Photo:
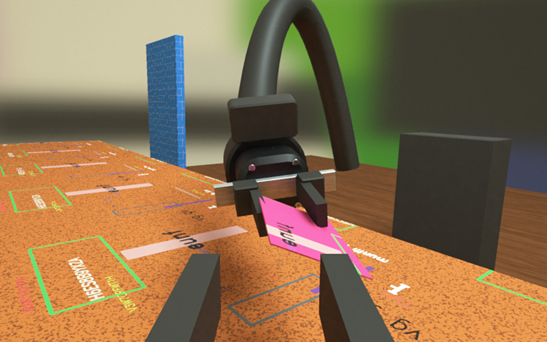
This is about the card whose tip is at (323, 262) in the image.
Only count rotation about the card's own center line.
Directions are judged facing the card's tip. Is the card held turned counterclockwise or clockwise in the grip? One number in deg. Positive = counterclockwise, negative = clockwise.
-28
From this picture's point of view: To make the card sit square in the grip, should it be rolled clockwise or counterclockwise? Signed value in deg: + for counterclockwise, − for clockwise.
28
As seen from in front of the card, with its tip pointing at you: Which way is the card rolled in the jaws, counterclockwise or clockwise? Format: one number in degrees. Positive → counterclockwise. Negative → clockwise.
-28
